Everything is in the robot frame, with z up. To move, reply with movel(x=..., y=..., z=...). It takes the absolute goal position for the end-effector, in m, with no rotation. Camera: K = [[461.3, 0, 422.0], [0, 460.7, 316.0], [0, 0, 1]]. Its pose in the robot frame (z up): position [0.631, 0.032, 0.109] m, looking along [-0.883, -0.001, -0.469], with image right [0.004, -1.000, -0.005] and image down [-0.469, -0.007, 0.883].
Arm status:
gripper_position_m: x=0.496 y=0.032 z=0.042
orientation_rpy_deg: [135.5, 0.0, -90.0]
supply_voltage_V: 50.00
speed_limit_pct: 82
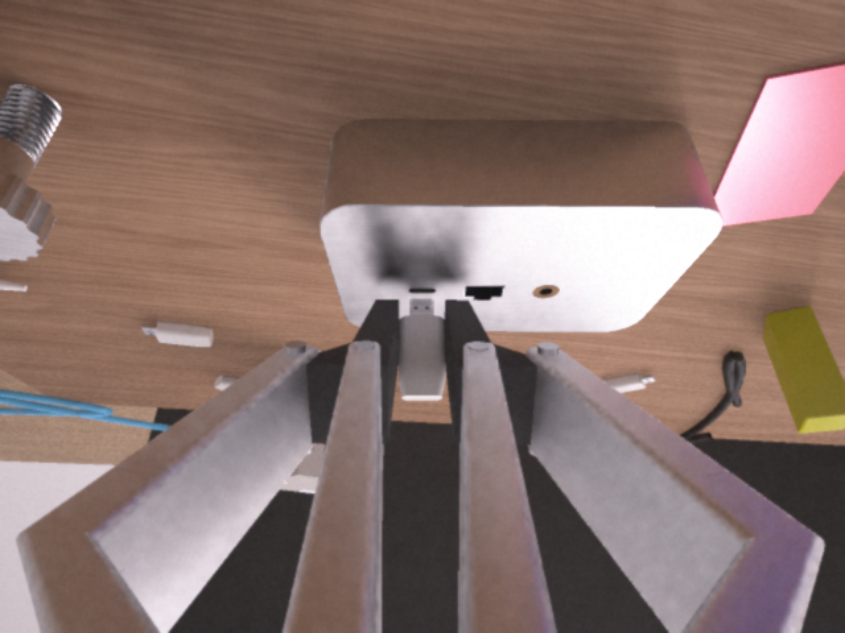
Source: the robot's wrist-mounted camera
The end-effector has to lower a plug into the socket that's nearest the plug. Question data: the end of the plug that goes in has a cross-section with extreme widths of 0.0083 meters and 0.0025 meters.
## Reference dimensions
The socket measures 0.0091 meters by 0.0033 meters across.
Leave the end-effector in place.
movel(x=0.496, y=0.032, z=0.042)
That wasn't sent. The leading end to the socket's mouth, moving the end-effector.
movel(x=0.499, y=0.032, z=0.040)
